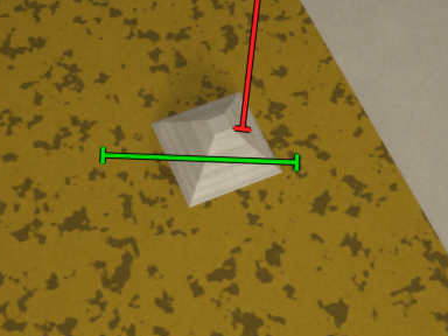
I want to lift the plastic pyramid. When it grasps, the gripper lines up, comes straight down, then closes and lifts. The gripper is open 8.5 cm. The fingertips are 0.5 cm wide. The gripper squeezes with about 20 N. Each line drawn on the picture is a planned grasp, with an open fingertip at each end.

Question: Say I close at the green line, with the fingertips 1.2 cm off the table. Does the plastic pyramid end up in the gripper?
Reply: No
